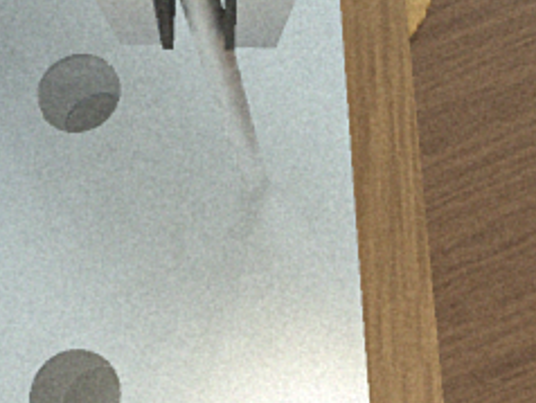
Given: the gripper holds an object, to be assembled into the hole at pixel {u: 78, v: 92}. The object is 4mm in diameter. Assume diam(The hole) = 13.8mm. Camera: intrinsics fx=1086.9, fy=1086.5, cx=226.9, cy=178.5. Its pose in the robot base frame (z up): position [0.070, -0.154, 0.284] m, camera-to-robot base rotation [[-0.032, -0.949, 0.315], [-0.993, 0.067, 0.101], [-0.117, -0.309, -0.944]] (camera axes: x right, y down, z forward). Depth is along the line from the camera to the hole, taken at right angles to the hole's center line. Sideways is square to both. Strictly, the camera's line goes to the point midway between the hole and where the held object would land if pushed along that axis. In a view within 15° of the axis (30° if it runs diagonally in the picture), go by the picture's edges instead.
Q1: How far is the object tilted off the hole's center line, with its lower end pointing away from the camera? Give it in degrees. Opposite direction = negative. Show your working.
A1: If it were straight, the object would be seen about 19° from end-on
It's seen about 19° from end-on
Its upper end leans 19 - 19 = 0°
=> 0

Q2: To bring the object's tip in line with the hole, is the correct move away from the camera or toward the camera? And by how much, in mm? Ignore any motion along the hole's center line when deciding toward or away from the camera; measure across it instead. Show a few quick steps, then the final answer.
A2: Lower end at (255, 183), hole at (78, 92)
Gap along the axis ≈ 0.1 mm
Pushed straight in, it lands at (255, 183)
Its miss has a component of 159.4 px toward the camera
Scale that way ≈ 5.88 px/mm
Offset = 159.4 / 5.88 = 27.1 mm
=> away, 27.1 mm

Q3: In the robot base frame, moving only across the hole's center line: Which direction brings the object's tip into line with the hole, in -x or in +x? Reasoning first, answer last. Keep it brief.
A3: Move right ≈ -18.6 mm, along [0.40, -0.92, 0.00]
Move away from the camera ≈ 27.1 mm, along [0.92, 0.40, 0.00]
x: -18.6 × 0.4 + 27.1 × 0.92 = 17.5 mm
=> +x

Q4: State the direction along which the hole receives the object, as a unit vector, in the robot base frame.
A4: [0.00, 0.00, -1.00]

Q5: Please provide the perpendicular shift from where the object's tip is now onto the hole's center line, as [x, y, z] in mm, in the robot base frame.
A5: [17.3, 28.0, 0.0]

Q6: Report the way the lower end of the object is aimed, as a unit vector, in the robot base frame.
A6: [0.00, 0.00, -1.00]

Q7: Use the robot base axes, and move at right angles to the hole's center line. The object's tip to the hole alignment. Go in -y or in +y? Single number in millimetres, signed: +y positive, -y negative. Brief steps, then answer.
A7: Move right ≈ -18.6 mm, along [0.40, -0.92, 0.00]
Move away from the camera ≈ 27.1 mm, along [0.92, 0.40, 0.00]
y: -18.6 × -0.92 + 27.1 × 0.4 = 28.0 mm
=> 28.0

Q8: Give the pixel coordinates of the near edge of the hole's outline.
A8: (95, 128)

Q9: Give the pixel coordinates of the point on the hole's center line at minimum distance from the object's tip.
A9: (78, 92)

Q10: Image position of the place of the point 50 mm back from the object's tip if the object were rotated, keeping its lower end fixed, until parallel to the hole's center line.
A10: (213, 43)
